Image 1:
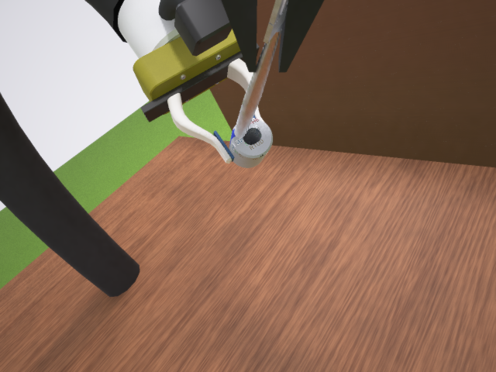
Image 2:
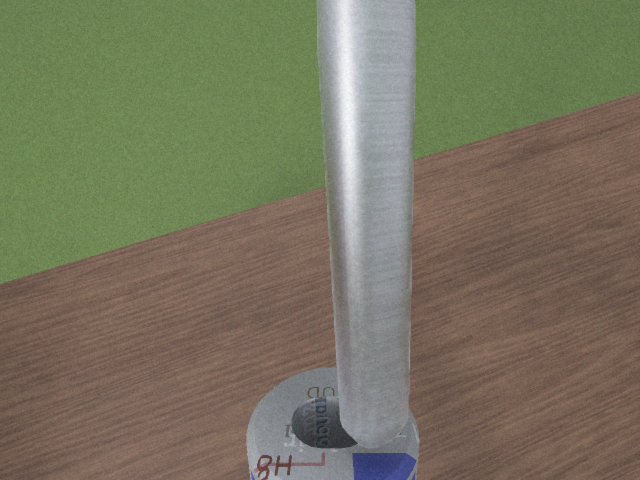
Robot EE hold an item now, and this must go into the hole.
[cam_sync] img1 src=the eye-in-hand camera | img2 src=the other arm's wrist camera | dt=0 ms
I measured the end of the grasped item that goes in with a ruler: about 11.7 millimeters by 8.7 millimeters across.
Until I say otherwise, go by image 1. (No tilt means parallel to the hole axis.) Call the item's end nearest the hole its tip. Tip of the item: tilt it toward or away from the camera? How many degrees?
Away, 2.4°
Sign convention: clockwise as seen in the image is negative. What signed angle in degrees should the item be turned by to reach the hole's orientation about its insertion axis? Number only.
-22.6
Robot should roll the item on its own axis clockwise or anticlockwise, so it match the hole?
clockwise
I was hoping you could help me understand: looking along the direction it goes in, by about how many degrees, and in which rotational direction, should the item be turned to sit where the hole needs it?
22.6° clockwise
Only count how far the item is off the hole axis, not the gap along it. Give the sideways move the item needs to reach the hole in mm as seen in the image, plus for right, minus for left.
+9.7 mm
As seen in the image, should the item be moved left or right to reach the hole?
Right
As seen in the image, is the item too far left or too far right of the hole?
Too far left
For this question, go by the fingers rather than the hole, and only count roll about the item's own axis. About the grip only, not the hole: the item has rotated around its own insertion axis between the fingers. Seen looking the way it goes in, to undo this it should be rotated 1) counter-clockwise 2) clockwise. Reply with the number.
1
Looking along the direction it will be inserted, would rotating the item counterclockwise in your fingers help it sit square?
Yes
